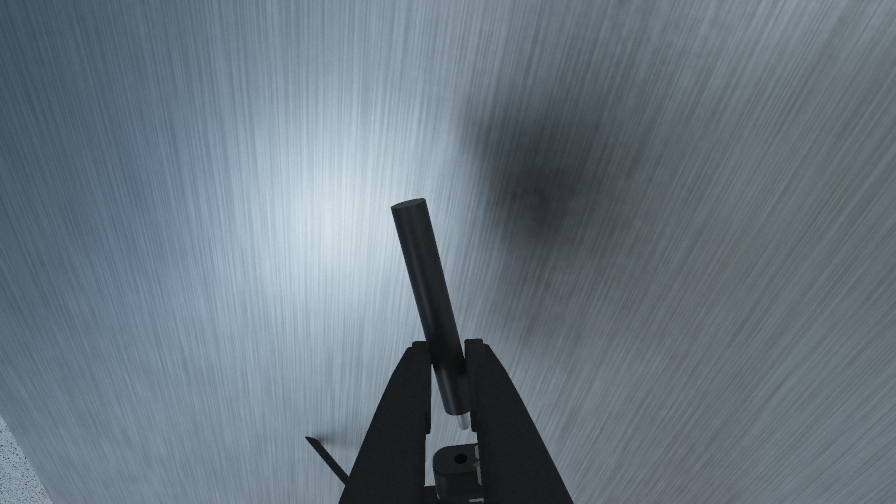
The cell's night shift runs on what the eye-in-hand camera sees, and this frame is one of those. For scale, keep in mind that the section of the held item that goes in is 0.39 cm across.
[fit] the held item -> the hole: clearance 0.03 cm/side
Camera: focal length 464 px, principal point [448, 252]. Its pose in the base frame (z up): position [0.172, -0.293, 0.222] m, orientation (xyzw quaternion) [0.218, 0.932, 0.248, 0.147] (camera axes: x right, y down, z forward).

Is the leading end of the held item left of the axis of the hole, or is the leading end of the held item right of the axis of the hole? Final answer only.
Right

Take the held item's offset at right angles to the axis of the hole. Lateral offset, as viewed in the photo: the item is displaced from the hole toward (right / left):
Right

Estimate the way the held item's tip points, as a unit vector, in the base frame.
[0.23, 0.95, 0.22]

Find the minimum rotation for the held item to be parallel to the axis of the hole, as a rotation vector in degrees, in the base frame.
[-1, 2, -7]

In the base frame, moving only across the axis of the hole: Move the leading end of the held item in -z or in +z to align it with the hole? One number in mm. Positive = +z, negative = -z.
0.5

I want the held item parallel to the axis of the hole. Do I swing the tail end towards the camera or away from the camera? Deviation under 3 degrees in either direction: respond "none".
Towards

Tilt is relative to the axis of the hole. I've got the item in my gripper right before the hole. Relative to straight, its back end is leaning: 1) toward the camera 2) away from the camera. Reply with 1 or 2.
2
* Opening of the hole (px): [460, 458]
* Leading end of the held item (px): [465, 426]
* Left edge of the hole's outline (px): [454, 459]
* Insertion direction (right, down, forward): [0.11, 0.93, 0.34]
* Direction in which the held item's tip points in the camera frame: [0.22, 0.93, 0.28]
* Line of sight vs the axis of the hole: 46 degrees
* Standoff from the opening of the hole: 13.0 mm
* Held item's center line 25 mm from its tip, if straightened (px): [457, 361]
